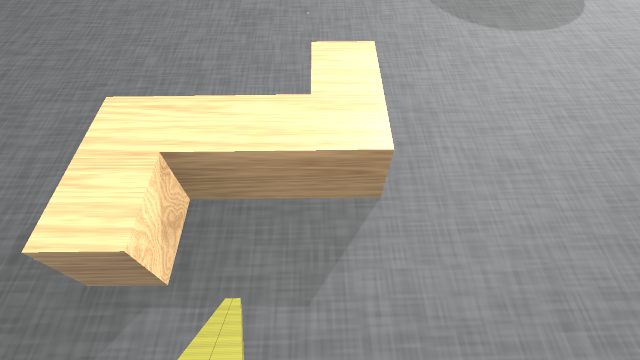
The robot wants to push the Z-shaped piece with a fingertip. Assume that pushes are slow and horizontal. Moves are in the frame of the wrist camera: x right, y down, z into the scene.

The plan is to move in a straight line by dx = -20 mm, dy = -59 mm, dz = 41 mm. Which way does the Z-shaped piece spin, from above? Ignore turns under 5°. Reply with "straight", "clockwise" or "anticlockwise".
clockwise
